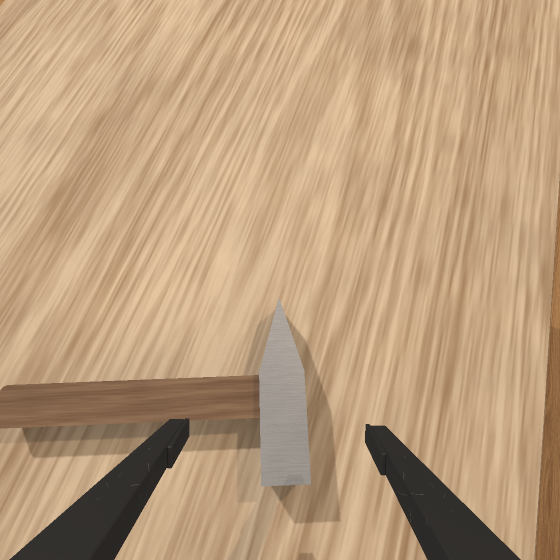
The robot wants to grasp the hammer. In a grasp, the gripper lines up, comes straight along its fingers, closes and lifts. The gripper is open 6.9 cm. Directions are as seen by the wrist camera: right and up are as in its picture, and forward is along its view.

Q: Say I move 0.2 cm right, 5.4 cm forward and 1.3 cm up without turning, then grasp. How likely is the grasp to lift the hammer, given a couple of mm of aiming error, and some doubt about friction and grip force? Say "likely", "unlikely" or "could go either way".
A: could go either way

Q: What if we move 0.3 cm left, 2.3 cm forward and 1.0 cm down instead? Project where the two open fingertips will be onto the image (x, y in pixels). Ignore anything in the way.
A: (198, 426) and (346, 430)

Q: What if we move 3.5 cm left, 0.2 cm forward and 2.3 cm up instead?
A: (103, 366) and (275, 372)
